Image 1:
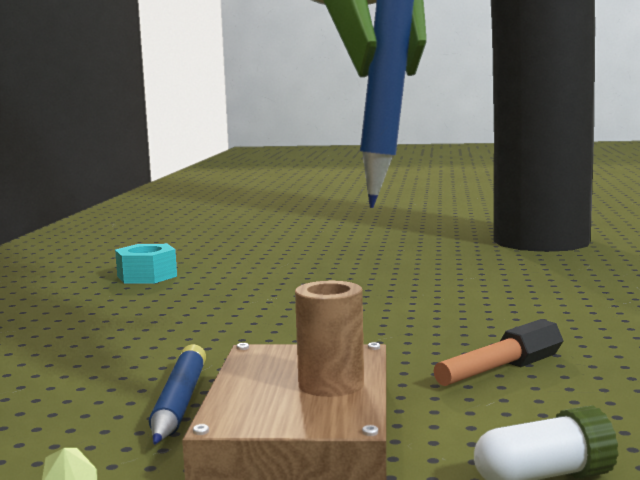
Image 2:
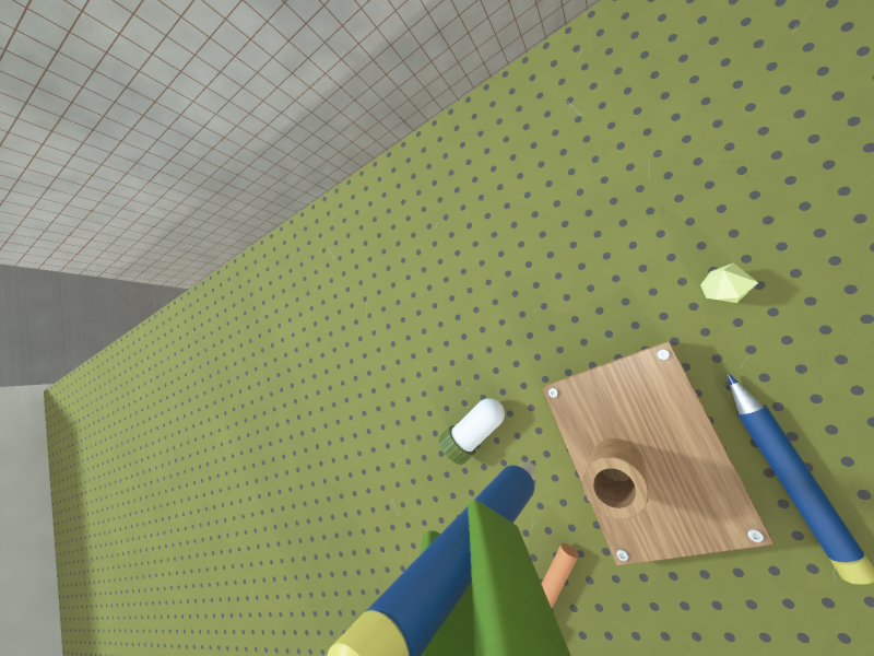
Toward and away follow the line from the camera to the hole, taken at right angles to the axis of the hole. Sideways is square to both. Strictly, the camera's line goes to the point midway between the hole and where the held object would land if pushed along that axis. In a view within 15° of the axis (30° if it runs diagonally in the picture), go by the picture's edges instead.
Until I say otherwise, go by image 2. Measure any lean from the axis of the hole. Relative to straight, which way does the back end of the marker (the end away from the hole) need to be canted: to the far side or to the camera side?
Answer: Camera side
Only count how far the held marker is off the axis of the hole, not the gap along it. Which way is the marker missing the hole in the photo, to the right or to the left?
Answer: It's missing it to the left.
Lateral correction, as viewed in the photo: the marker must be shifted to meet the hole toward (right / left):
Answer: Right
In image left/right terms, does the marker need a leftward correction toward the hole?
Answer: No
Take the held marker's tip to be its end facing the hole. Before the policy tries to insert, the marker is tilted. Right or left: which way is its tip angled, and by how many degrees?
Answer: Right, 2 degrees
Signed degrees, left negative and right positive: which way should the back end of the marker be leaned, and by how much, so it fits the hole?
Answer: +2°
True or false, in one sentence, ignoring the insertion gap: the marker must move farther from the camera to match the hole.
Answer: True, it must move farther from the camera.
